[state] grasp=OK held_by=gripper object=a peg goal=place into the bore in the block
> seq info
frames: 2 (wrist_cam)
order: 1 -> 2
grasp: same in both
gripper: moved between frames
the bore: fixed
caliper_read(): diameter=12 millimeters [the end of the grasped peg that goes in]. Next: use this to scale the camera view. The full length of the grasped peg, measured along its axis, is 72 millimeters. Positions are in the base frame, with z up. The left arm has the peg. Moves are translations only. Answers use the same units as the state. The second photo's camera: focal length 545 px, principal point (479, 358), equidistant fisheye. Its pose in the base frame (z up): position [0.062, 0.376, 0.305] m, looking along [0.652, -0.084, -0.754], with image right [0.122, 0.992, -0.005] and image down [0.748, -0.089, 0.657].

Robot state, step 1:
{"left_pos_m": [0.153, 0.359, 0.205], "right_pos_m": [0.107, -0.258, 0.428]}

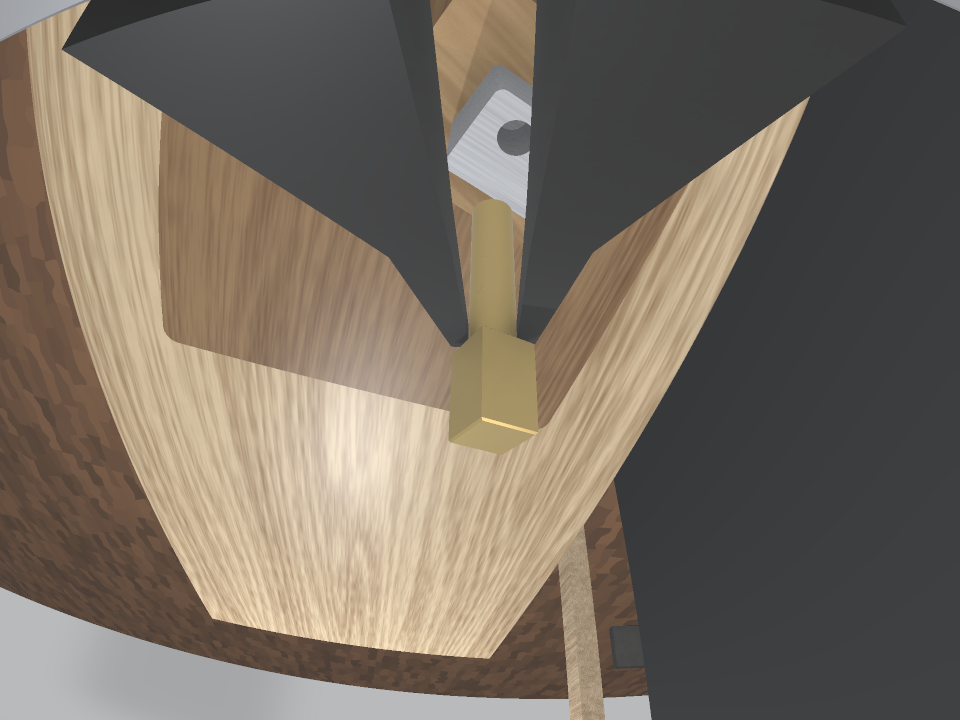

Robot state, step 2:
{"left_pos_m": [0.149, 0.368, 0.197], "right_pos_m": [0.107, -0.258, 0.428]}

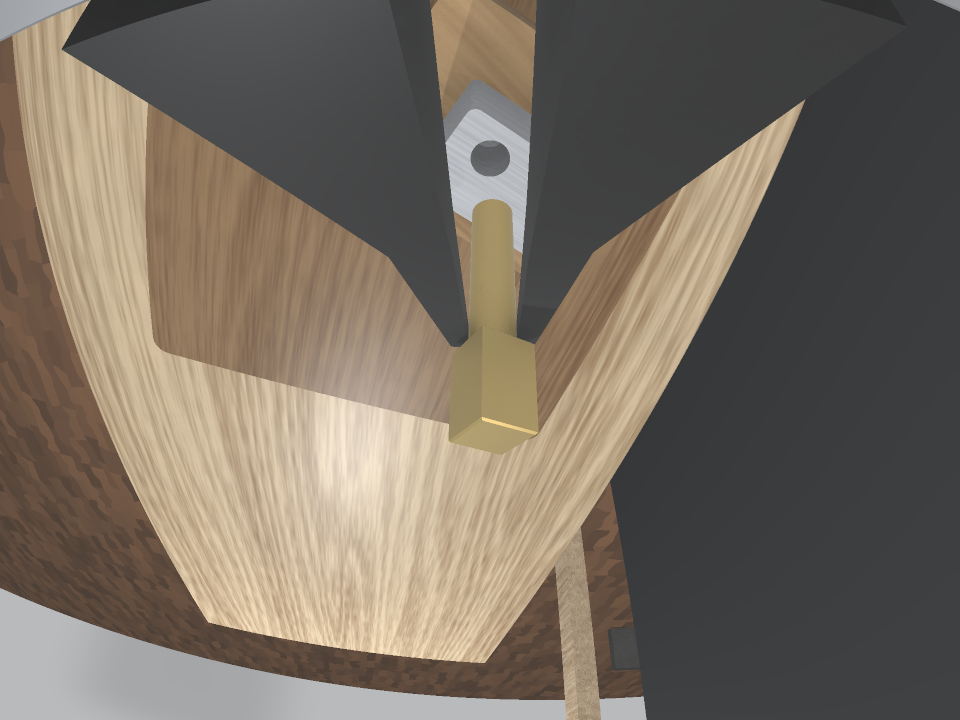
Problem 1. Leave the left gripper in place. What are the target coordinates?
[0.149, 0.368, 0.197]
